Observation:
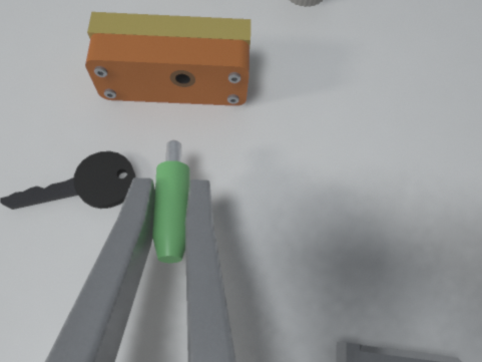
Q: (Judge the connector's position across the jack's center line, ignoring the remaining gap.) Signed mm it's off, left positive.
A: 1.0 mm

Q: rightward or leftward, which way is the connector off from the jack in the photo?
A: leftward

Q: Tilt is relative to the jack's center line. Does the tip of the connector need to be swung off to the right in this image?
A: Yes.

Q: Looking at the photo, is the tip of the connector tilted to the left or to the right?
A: To the left.

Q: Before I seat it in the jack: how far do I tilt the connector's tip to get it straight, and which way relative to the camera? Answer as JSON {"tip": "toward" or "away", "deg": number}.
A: {"tip": "toward", "deg": 5}
